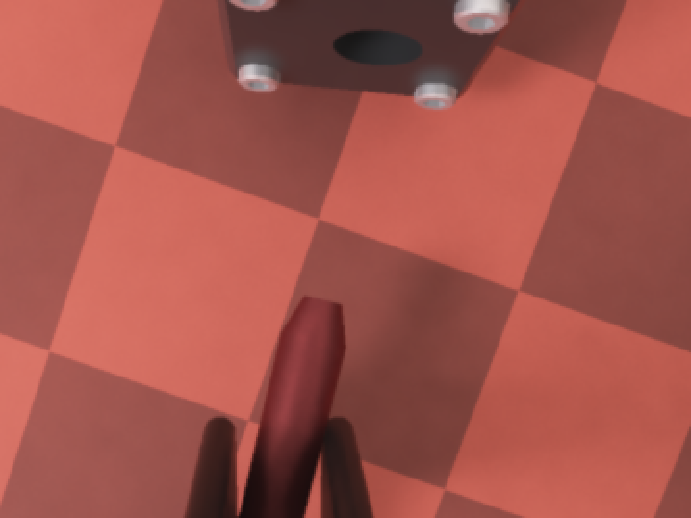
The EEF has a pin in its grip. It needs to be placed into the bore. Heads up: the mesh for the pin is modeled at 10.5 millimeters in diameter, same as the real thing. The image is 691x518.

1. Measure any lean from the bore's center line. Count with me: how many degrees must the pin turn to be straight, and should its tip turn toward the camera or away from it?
4 degrees, away from the camera.
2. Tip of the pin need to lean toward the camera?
No
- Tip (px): [323, 300]
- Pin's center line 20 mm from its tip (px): [293, 424]
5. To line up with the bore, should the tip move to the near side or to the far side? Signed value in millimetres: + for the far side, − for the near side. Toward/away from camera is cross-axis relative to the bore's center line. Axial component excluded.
-4.3
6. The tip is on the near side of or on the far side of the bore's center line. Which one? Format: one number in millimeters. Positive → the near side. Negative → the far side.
-4.3
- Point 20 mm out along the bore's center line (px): [362, 189]
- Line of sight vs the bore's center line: 69°
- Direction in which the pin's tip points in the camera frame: [0.23, -0.96, -0.16]
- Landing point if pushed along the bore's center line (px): [348, 57]
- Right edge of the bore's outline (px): [422, 52]
